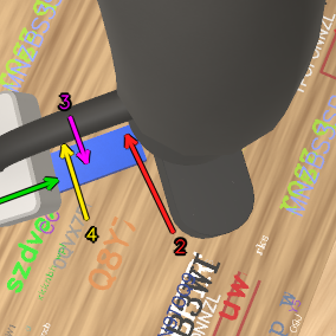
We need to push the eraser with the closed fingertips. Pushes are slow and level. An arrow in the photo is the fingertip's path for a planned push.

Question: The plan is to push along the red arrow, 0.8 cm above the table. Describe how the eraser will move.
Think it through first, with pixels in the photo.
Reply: The push goes from (172, 231) to (127, 136).
In the photo, it goes mostly up.
The center of mass is at (94, 159).
The push's line passes right of the center of mass.
Pushing up, right of the center of mass, turns it counterclockwise.
Answer: It slides, and turns counterclockwise by about 40° (seen from above).
